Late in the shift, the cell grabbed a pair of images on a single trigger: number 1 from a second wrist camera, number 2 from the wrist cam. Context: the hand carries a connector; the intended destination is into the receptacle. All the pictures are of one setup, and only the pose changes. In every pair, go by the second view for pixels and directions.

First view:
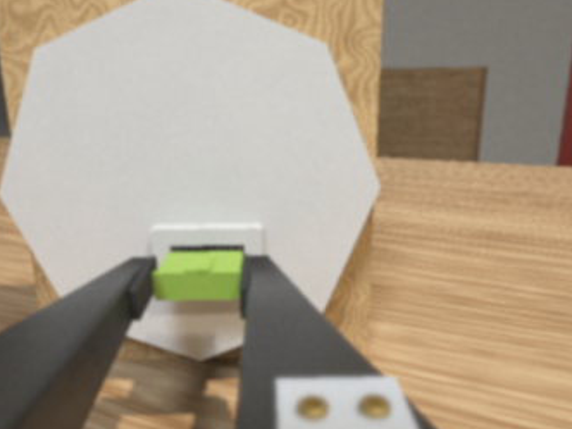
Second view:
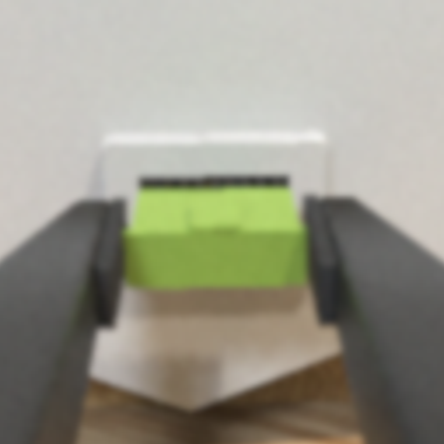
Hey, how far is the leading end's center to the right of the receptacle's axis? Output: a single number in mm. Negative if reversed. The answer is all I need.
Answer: 0
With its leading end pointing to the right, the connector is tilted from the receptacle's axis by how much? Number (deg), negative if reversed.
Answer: 0
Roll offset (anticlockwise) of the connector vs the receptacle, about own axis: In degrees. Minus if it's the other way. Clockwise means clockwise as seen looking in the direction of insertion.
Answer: 0
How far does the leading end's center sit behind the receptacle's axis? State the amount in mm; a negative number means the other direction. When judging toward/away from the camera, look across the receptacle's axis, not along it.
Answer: 0

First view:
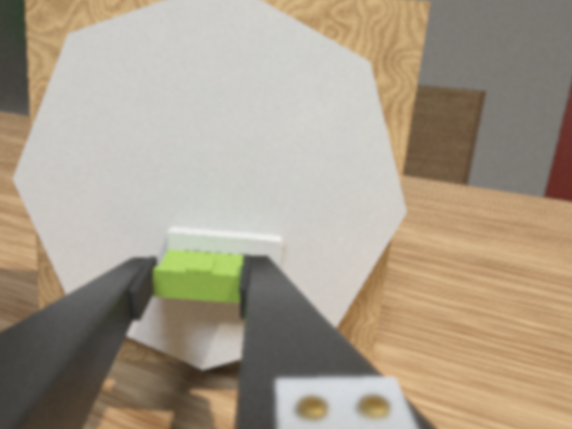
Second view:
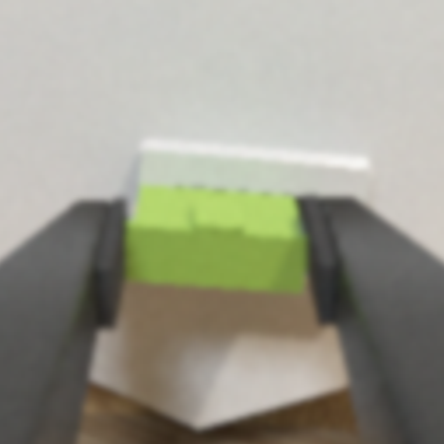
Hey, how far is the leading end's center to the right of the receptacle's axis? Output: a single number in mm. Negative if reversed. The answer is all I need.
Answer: -5
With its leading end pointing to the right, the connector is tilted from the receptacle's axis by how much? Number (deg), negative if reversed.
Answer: 0
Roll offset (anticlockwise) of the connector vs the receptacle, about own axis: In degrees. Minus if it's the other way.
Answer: 0
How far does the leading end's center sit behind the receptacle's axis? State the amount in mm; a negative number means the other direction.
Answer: -1

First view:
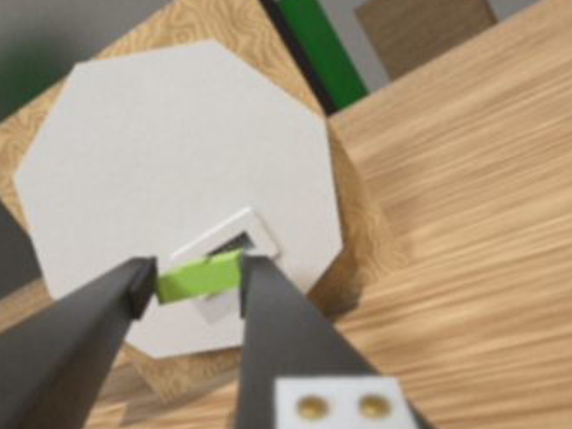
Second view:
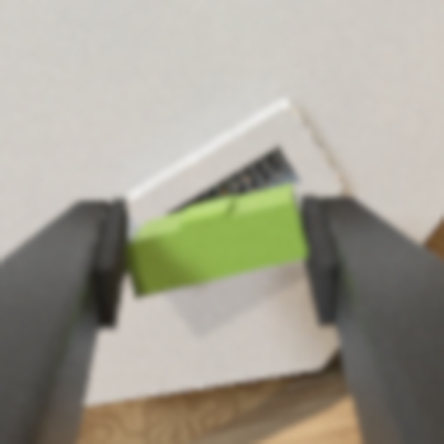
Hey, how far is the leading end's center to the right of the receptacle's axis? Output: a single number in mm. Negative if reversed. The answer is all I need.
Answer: -2
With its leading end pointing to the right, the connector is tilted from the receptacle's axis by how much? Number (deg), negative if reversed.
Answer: 6
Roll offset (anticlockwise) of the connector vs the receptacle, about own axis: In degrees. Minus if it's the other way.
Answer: -17
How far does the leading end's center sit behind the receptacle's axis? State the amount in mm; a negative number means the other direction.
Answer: -5

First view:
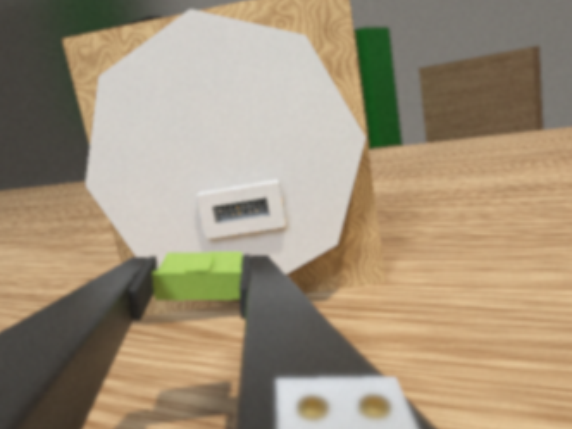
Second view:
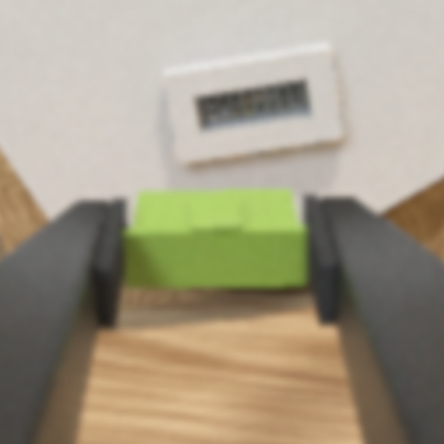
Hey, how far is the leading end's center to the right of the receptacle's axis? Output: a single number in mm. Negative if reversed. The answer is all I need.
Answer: -3
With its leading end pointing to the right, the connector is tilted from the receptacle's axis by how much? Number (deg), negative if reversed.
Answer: -5
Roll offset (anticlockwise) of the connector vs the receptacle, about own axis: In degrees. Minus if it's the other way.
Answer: -9
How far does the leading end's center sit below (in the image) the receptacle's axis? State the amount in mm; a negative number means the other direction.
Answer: 3

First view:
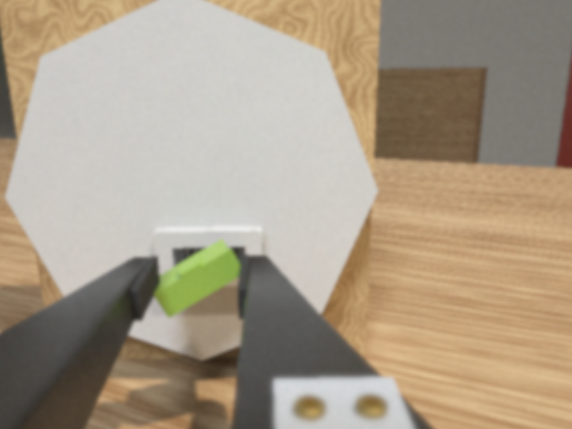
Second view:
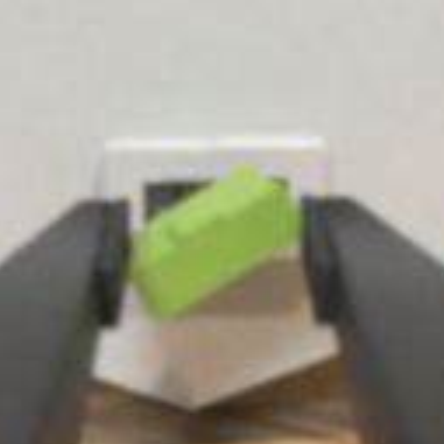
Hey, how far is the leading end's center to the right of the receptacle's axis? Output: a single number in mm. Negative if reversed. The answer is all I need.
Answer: -3
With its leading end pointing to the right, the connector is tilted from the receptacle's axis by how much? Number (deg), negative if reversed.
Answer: -10
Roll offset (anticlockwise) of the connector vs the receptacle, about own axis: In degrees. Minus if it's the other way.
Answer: 28
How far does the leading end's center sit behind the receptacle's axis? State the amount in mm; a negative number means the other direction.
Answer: -1

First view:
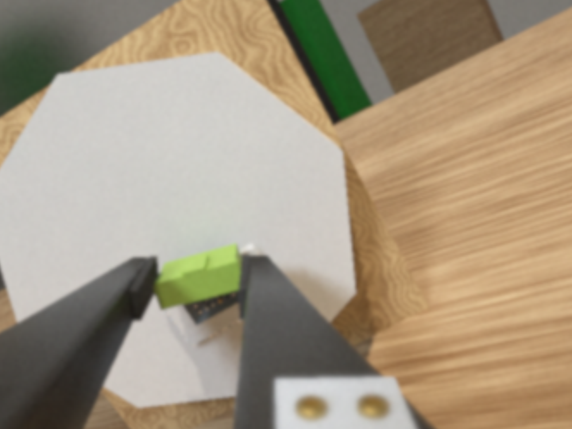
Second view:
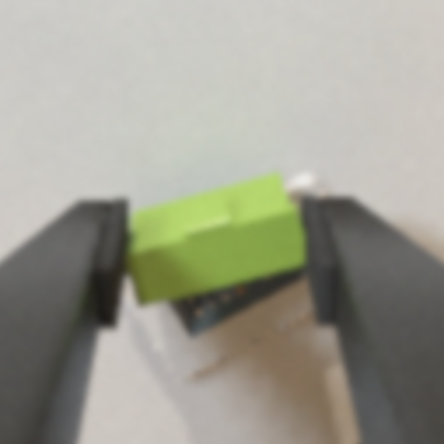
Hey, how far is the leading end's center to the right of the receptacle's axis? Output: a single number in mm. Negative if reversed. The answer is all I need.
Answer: -4
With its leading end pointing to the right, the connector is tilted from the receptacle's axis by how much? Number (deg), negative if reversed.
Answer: -1
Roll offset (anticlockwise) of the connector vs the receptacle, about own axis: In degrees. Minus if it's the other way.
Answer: -15
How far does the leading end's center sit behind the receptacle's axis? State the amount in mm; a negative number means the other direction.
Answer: -12
